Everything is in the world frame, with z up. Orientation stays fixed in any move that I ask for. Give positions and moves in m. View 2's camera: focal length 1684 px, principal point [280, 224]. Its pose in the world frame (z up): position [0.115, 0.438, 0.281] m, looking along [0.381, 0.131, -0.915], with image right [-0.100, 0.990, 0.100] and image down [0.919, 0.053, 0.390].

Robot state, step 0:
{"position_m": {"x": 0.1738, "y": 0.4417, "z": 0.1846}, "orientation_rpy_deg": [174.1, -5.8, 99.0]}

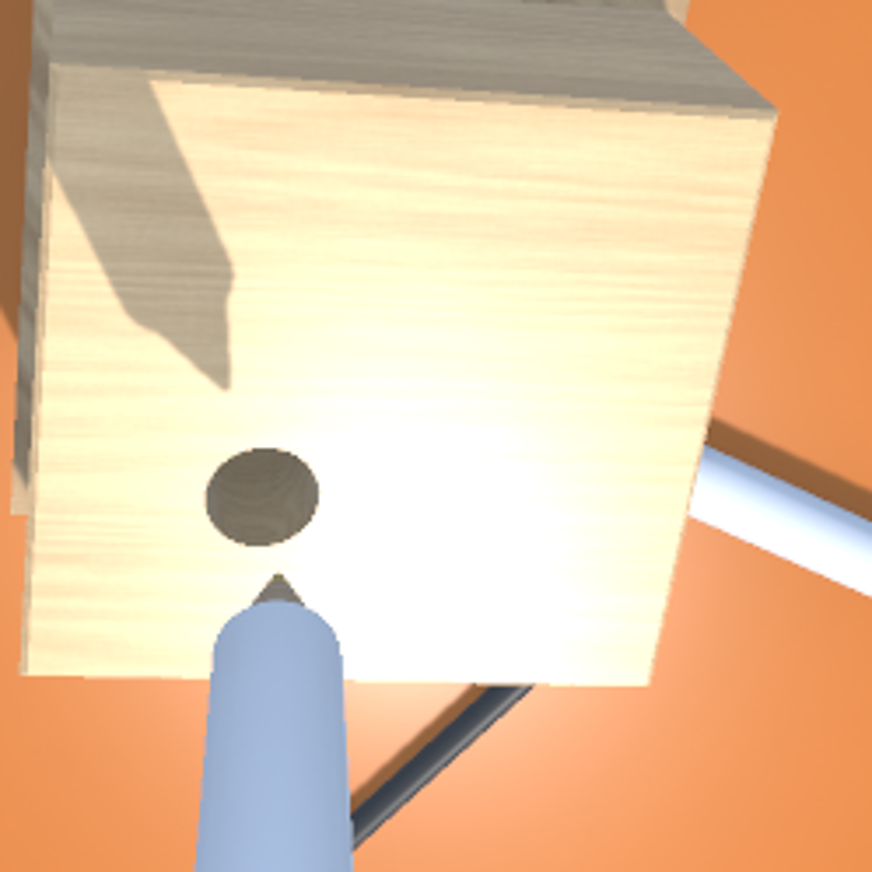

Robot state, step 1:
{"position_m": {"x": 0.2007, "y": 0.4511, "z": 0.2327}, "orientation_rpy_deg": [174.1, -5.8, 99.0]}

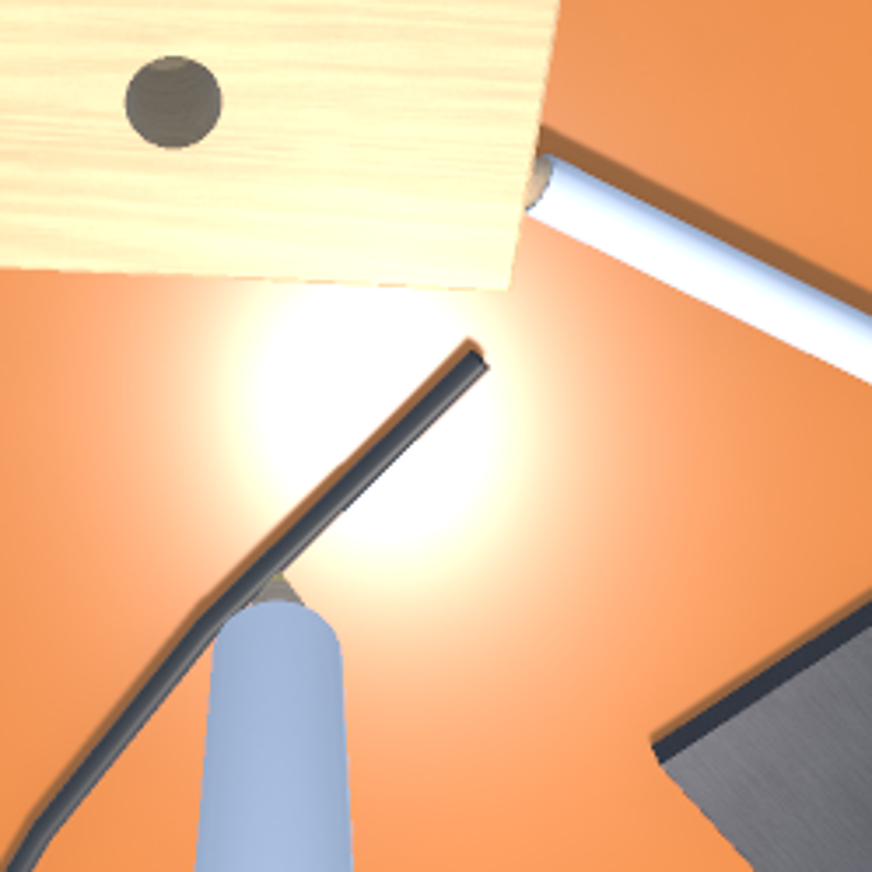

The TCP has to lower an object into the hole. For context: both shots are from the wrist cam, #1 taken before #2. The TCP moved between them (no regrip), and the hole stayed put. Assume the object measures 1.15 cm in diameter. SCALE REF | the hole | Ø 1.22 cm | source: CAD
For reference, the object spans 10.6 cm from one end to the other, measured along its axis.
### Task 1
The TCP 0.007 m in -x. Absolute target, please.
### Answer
{"x": 0.1937, "y": 0.4511, "z": 0.2327}
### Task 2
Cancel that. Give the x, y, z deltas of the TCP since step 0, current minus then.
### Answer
{"x": 0.0269, "y": 0.0094, "z": 0.0481}
